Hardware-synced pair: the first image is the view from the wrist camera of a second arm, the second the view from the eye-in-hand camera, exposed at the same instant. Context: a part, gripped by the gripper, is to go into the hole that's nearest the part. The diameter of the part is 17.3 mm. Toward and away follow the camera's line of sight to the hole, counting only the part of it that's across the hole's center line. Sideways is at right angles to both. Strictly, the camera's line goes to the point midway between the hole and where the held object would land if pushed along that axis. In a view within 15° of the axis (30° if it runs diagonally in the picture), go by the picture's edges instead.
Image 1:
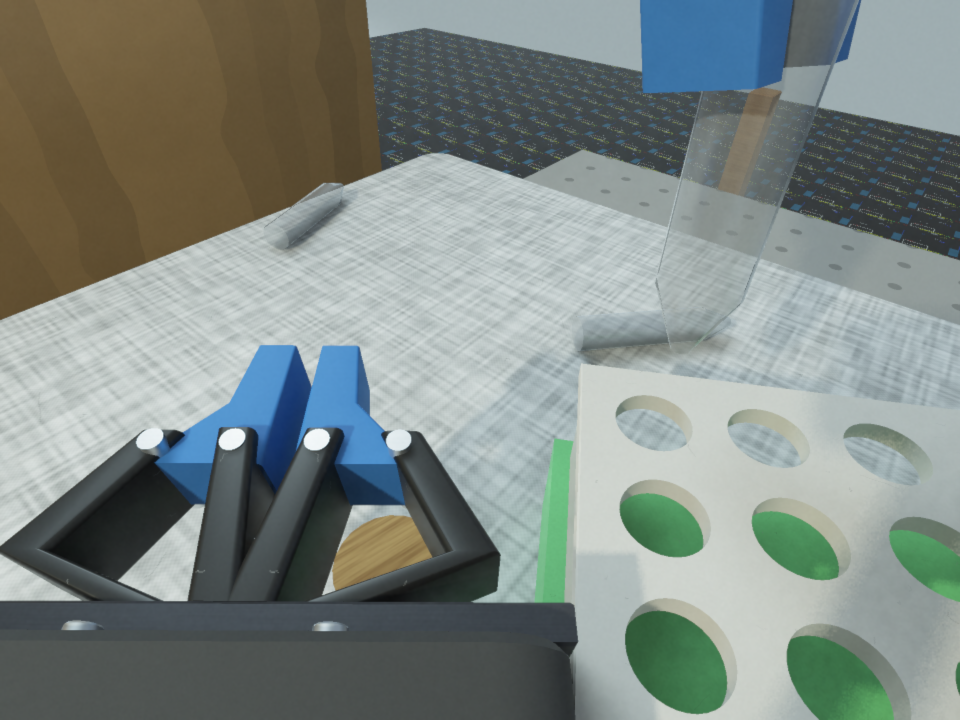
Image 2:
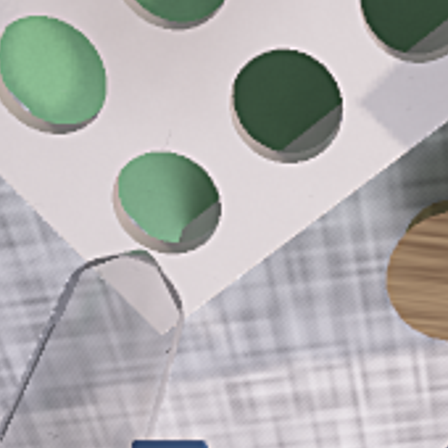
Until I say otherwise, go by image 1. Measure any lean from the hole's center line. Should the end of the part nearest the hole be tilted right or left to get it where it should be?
left
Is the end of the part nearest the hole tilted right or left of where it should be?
right
